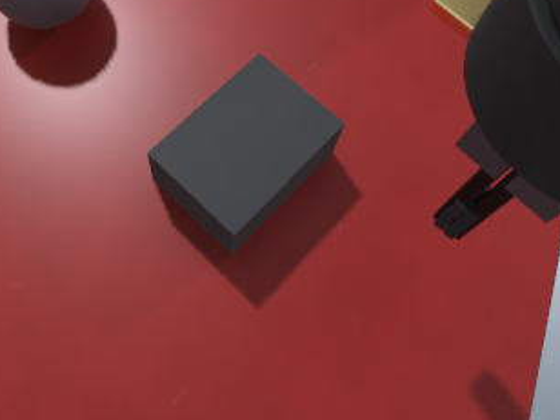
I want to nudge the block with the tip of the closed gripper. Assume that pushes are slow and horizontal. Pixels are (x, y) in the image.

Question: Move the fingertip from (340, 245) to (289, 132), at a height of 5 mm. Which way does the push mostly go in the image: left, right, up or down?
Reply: up

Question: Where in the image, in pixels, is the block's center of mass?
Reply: (245, 152)

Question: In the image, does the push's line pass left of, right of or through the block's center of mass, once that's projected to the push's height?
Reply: Right of it

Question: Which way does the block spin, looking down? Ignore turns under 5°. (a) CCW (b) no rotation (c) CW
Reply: a
